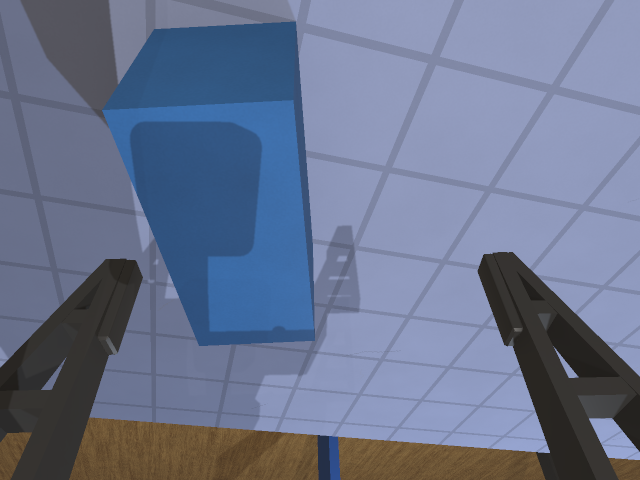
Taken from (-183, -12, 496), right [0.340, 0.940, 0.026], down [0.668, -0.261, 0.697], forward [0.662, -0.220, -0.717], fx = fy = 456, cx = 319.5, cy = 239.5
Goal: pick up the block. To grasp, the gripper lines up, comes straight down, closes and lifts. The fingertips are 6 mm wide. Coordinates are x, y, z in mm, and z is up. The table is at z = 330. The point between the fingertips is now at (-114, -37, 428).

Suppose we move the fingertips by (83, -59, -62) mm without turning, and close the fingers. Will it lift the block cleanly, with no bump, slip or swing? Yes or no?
No

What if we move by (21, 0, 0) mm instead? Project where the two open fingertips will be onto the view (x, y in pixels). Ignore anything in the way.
(191, 320) and (488, 314)

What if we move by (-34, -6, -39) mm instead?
(74, 61) and (391, 58)

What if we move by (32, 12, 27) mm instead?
(243, 439) and (585, 430)

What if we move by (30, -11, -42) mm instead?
(197, 239) and (421, 235)

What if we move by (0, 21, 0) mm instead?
(227, 242) and (582, 236)

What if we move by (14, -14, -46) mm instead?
(165, 200) and (400, 197)

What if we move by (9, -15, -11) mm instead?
(122, 273) and (414, 267)
